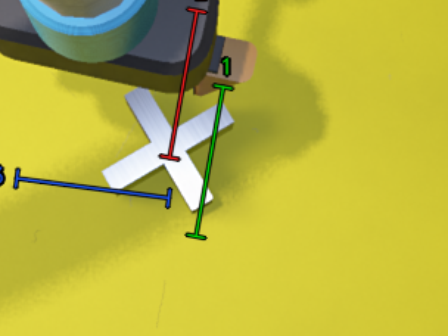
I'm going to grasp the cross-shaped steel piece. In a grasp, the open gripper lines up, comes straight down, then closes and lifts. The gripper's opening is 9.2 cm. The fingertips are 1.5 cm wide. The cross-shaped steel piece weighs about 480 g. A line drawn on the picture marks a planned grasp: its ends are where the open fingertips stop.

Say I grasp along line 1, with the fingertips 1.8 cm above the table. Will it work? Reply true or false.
true
